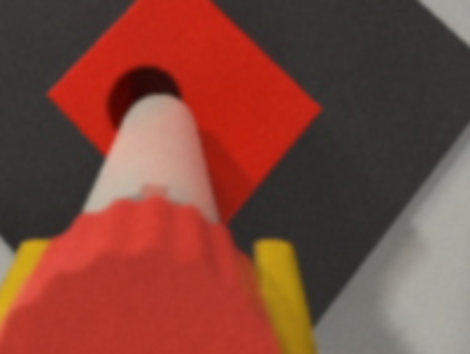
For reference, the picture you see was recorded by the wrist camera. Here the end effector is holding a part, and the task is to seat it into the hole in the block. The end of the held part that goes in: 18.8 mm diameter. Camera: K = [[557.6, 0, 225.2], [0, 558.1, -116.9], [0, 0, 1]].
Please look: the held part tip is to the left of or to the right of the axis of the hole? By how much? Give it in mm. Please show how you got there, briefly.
Tip at (159, 133), hole at (145, 106)
Gap along the axis ≈ 10.4 mm
Pushed straight in, it lands at (162, 126)
Its miss has a component of 17.3 px to the right
Scale that way ≈ 3.68 px/mm
Offset = 17.3 / 3.68 = 4.7 mm
So: 4.7 mm right
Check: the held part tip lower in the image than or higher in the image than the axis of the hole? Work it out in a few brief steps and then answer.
Tip at (159, 133), hole at (145, 106)
Gap along the axis ≈ 10.4 mm
Pushed straight in, it lands at (162, 126)
Its miss has a component of 20.0 px toward the bottom of the picture
Scale that way ≈ 3.93 px/mm
Offset = 20.0 / 3.93 = 5.1 mm
So: Lower
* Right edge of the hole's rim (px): (182, 106)
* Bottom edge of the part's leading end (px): (158, 170)
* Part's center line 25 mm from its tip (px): (156, 157)
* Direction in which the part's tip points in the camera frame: [-0.10, 0.24, 0.97]
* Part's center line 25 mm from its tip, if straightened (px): (149, 157)
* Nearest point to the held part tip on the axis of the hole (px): (141, 112)
